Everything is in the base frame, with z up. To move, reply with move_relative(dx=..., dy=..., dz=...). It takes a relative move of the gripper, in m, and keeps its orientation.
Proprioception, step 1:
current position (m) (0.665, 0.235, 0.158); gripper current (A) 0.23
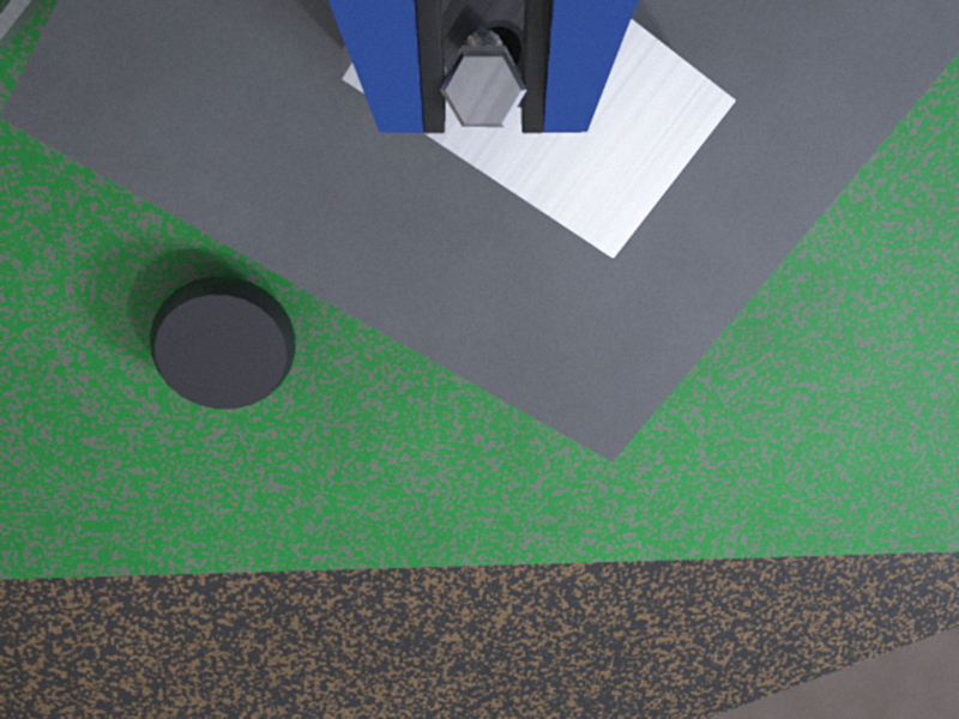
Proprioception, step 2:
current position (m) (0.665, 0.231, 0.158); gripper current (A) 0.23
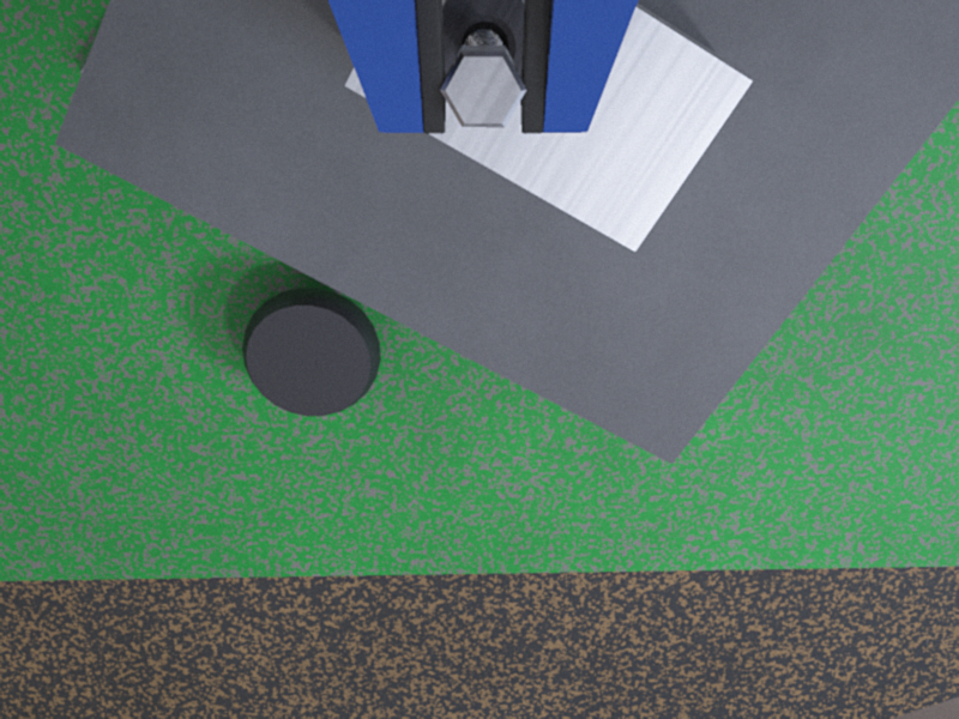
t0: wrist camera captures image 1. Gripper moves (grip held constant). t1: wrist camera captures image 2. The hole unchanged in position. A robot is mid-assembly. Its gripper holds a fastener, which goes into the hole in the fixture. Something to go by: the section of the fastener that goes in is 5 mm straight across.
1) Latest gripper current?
0.23 A
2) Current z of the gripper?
0.158
